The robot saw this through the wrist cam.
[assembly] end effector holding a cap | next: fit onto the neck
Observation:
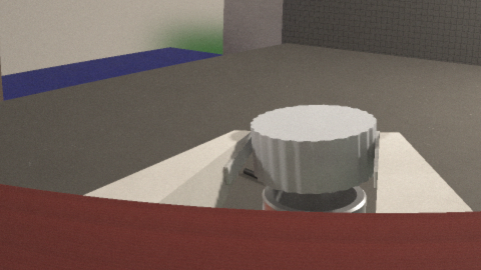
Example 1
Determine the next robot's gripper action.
Swing the cap's rear end 4 degrees right, pivoting on its bottom. Move the cap 2 mm toward the camera. Then push it straight on.
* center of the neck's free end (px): [314, 192]
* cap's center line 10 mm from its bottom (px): [313, 135]
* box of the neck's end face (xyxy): [264, 173, 364, 215]
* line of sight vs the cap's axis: 68 degrees
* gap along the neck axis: 7 mm
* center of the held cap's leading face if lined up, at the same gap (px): [314, 170]
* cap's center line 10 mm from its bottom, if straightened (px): [316, 134]
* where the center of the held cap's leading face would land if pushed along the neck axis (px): [314, 190]
